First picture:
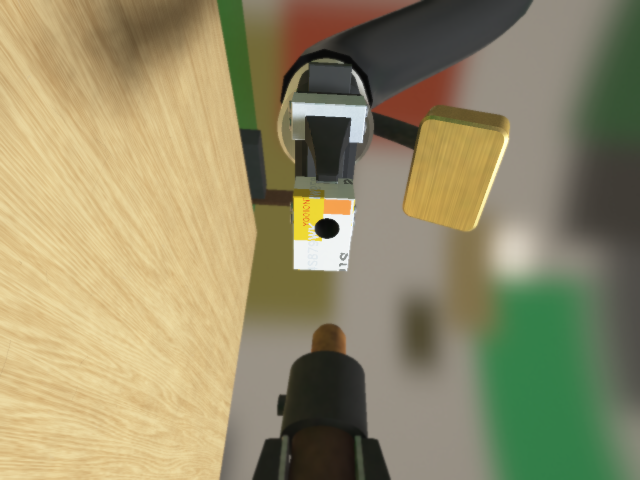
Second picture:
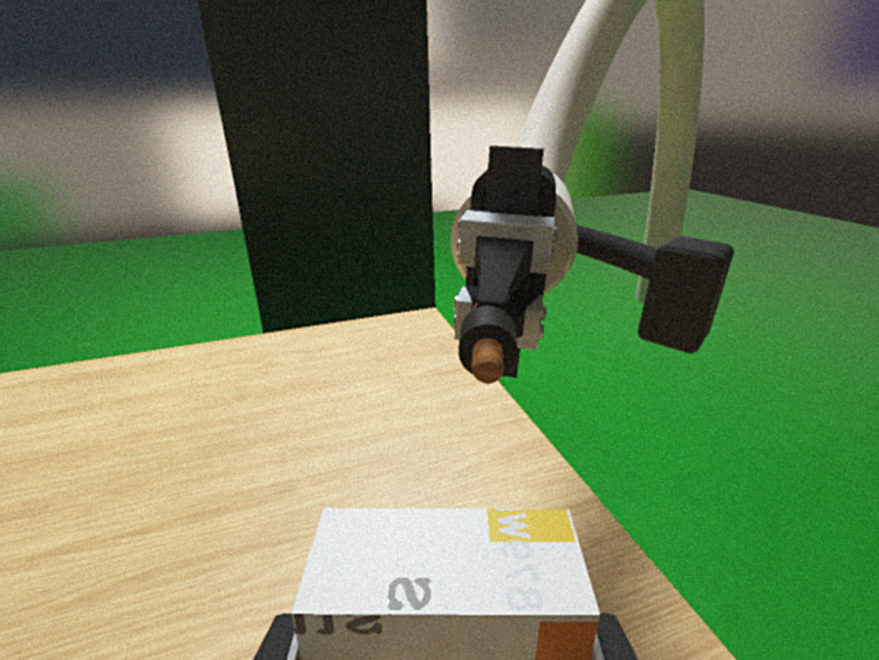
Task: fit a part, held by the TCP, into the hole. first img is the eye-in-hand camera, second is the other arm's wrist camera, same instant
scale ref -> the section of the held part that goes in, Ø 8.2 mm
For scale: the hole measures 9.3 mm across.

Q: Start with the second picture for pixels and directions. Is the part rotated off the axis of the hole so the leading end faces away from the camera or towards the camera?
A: Towards

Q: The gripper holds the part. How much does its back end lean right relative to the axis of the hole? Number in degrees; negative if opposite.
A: 3.8

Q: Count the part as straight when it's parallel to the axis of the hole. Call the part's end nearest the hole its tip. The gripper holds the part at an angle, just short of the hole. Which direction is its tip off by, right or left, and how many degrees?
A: Left, 3.8 degrees

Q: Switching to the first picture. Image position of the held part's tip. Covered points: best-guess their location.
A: [329, 332]

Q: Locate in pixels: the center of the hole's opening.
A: [327, 228]

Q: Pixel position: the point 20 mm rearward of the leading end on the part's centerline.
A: [325, 408]

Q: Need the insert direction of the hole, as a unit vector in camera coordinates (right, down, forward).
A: [0.01, -0.60, 0.80]

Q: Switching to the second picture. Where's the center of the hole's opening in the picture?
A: [473, 553]

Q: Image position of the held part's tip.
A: [487, 372]

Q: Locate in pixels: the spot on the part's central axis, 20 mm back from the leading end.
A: [487, 340]

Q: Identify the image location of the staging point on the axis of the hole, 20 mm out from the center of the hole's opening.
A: [468, 464]

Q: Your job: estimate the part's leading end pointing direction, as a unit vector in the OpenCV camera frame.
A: [-0.08, 0.37, -0.92]

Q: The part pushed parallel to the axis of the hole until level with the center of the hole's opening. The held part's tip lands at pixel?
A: [514, 552]

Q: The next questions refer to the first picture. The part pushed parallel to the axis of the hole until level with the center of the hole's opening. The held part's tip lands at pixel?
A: [328, 215]

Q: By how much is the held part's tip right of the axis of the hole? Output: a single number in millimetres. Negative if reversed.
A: 0.6

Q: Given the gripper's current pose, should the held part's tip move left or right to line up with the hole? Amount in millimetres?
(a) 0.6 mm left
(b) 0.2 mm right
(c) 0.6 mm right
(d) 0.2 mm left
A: a
